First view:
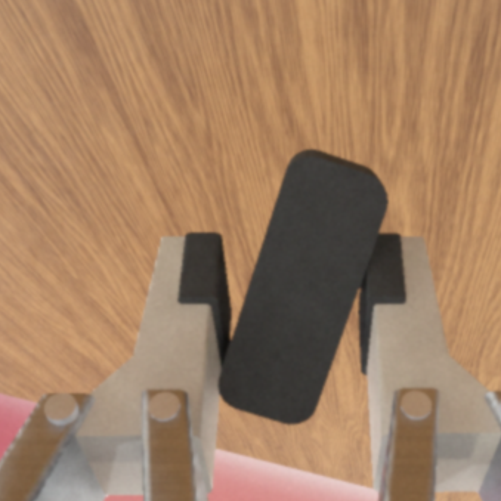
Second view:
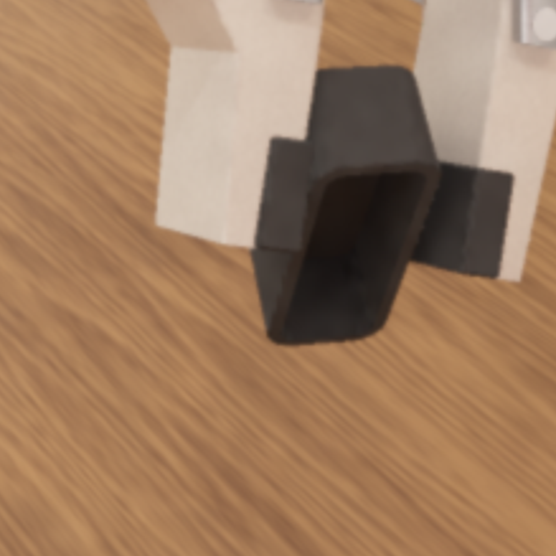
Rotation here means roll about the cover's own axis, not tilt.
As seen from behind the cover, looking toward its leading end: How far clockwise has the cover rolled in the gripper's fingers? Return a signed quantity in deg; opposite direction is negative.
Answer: 18.3
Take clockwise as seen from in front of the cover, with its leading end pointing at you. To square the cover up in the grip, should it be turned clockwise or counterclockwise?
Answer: clockwise
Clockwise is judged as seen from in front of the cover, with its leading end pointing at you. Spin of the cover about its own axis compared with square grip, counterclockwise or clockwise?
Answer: counterclockwise
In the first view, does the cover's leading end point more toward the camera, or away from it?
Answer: away
